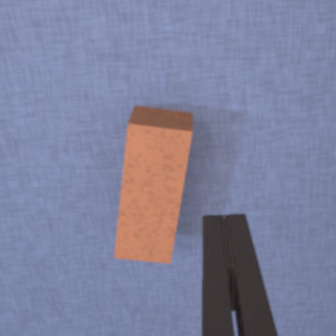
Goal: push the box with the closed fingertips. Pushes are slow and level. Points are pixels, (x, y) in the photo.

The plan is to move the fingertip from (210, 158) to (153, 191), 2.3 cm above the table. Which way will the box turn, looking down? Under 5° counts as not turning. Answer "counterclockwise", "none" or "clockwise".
counterclockwise
